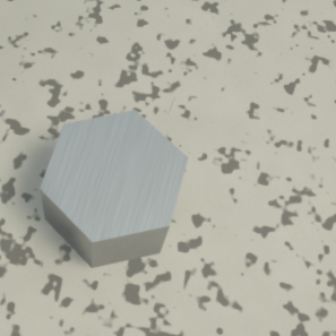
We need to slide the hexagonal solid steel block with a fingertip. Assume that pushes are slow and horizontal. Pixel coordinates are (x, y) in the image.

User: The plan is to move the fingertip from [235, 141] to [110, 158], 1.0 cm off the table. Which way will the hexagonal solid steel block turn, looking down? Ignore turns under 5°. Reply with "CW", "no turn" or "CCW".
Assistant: CCW
